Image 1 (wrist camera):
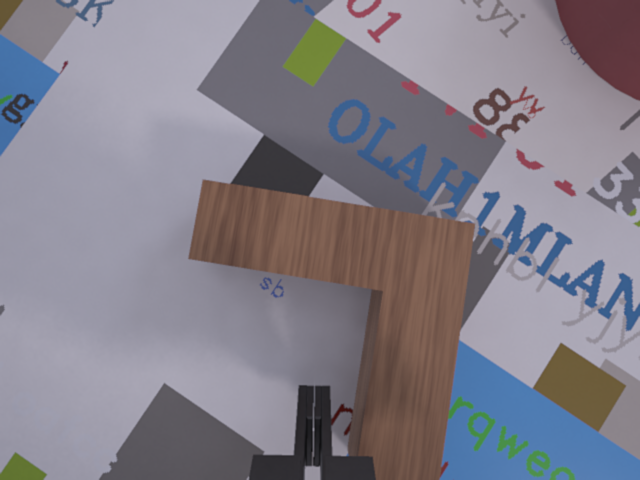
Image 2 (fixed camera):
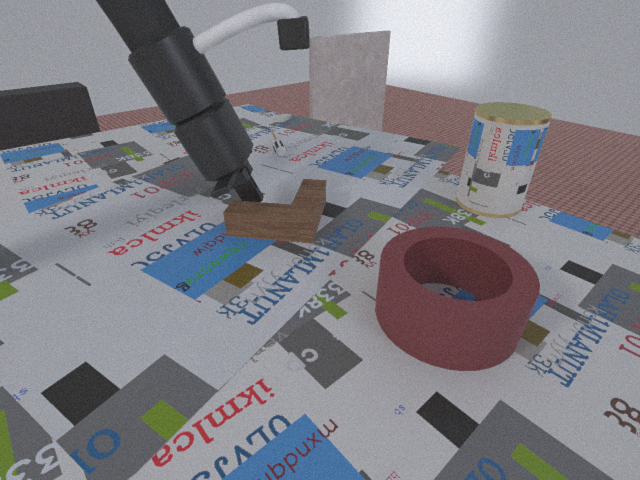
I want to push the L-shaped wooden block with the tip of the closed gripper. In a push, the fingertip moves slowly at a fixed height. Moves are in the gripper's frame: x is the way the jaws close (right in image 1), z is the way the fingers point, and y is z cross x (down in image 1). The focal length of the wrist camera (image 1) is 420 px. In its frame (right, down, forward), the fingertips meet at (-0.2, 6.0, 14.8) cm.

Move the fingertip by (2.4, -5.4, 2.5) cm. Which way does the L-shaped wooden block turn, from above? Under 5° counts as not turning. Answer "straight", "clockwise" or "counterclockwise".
straight
